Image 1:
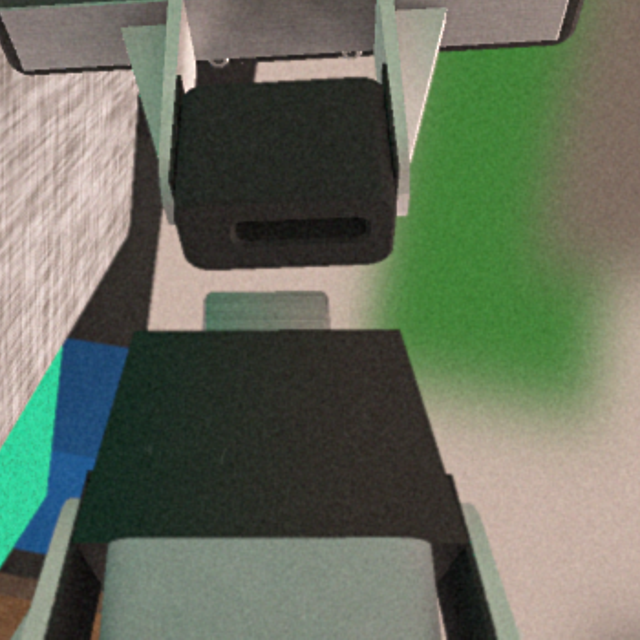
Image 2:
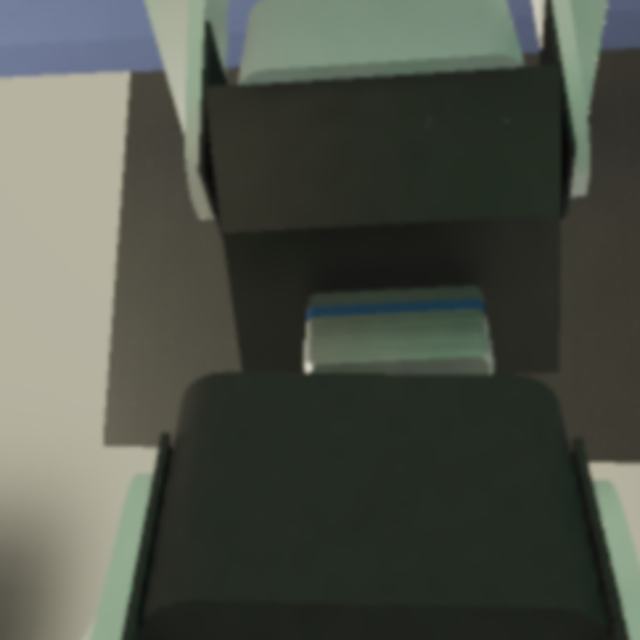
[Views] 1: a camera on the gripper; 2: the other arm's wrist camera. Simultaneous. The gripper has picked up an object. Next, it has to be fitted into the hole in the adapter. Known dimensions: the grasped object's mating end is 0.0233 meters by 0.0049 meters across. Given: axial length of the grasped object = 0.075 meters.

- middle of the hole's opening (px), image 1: (300, 232)
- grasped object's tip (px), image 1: (266, 297)
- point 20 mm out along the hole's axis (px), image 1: (303, 325)
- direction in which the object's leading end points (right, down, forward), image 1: [0.01, -0.80, 0.59]
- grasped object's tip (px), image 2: (399, 375)
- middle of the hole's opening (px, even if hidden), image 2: (344, 441)
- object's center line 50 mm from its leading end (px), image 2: (386, 158)
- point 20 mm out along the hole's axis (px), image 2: (344, 326)
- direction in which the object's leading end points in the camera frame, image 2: [-0.04, 0.44, -0.89]
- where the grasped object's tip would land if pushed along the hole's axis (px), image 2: (403, 453)
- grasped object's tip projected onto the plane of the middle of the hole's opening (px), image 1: (265, 238)

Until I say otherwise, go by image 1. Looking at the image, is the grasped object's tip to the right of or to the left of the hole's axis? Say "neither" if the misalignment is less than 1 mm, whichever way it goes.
left

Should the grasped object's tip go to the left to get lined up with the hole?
no

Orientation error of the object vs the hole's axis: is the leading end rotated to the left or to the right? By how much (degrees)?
0°

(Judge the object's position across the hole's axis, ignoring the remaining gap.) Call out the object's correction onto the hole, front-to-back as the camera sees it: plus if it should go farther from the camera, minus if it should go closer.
-2 mm

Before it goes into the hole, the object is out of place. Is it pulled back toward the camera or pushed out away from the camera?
Pushed out

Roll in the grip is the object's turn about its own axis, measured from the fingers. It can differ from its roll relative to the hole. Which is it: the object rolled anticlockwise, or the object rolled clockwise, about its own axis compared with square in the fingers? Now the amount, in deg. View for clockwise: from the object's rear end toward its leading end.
anticlockwise, 1°

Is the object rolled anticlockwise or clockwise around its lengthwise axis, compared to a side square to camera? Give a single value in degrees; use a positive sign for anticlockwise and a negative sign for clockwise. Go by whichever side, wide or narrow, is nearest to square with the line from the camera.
0

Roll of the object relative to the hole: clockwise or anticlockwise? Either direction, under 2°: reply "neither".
clockwise

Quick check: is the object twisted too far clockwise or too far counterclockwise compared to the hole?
clockwise

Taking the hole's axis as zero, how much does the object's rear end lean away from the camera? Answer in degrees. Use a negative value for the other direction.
-1

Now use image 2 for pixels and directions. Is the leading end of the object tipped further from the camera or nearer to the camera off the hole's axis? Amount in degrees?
further, 1°
